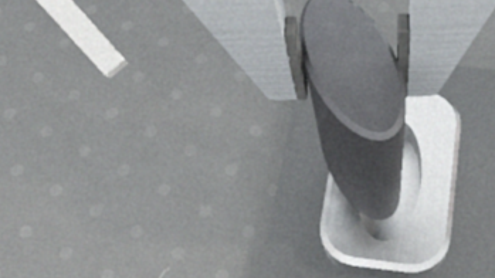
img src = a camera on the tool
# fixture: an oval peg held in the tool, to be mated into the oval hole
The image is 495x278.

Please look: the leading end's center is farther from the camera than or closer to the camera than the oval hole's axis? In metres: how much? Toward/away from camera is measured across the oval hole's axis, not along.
farther, 0.0013 m

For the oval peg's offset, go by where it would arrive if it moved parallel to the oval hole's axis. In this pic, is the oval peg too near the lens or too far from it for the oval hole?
Too far

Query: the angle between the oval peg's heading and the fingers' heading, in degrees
6°

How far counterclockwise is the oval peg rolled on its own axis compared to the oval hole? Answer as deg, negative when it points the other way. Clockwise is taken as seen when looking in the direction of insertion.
30

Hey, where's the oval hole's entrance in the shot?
[389, 177]

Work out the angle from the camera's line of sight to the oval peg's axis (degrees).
25°

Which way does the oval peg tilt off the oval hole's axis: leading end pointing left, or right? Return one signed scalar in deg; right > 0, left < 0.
0

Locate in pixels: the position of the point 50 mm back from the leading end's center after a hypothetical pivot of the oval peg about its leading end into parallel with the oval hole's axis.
[353, 64]

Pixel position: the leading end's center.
[359, 159]

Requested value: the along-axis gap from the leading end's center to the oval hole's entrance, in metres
0.0104 m

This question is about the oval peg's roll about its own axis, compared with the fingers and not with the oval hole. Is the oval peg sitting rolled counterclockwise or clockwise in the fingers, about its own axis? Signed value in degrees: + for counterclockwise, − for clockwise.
22

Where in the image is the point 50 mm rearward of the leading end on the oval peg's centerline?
[351, 63]

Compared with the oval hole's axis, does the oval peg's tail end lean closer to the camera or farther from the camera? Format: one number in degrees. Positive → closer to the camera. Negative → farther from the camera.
0

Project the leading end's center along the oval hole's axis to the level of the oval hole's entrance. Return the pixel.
[360, 174]
